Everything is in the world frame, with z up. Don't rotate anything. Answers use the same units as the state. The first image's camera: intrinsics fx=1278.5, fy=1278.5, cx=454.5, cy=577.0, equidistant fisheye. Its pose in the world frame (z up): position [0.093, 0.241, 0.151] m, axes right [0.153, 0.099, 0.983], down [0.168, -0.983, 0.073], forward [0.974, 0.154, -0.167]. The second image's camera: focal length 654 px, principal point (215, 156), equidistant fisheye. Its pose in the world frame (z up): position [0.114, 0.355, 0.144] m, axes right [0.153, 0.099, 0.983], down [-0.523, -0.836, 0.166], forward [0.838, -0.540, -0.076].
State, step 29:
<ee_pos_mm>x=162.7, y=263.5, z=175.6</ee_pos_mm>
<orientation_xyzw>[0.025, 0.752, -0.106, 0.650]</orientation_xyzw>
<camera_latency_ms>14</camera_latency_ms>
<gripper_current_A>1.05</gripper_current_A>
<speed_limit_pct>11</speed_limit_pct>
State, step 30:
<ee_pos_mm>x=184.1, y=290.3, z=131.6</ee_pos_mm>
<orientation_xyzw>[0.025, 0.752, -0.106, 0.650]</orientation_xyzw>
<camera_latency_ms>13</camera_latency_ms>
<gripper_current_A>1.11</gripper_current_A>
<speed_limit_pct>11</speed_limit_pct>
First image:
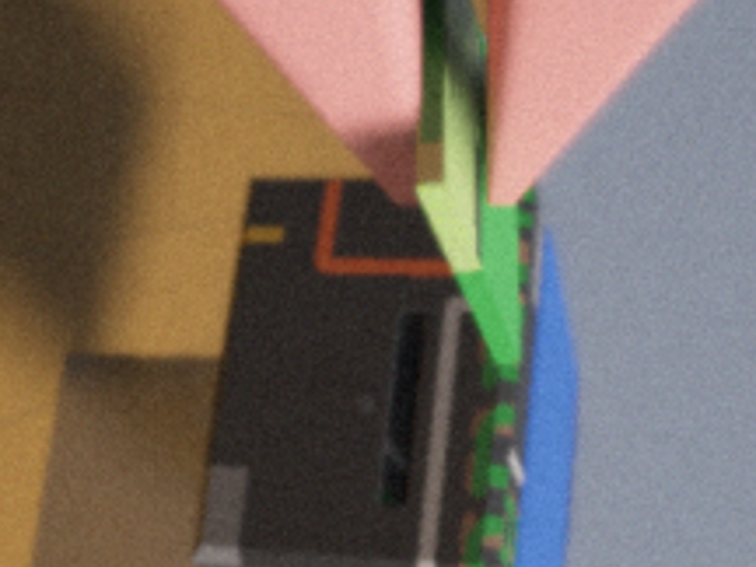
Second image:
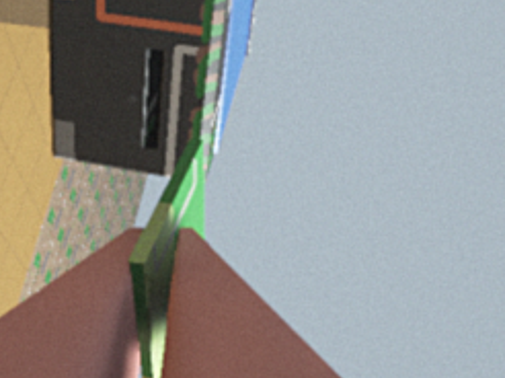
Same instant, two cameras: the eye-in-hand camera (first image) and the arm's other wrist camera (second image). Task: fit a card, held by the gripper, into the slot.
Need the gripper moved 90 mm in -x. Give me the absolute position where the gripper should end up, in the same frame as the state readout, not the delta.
x=94.1, y=290.3, z=131.6
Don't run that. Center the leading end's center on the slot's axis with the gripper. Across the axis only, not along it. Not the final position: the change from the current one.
x=0.0, y=-4.2, z=-17.1
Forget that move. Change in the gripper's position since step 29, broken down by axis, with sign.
x=21.4, y=26.8, z=-44.0
